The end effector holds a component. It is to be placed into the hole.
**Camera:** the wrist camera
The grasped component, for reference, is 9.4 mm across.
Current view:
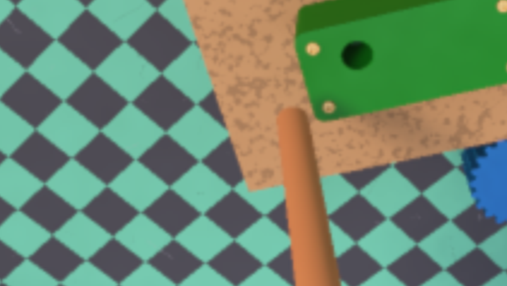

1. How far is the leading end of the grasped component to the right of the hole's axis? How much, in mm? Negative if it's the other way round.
-19.3
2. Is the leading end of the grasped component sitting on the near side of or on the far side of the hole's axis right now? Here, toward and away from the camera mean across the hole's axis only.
far side
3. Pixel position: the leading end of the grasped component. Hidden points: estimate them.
(292, 120)
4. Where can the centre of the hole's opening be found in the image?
(357, 55)
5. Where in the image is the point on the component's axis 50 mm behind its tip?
(308, 222)
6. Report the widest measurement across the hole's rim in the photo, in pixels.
31 px
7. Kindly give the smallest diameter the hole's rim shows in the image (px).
28 px
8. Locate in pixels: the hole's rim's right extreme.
(373, 55)
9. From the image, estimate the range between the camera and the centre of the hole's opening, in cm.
23.7 cm
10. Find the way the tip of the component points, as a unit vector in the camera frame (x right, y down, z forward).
[-0.10, -0.43, 0.90]
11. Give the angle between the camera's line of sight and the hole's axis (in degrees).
24°
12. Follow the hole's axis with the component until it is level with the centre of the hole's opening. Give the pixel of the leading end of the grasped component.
(295, 88)
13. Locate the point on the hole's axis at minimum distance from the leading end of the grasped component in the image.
(359, 86)
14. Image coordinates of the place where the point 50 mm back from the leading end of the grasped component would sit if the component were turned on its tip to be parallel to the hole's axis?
(283, 224)
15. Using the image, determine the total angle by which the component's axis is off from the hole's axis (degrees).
7°
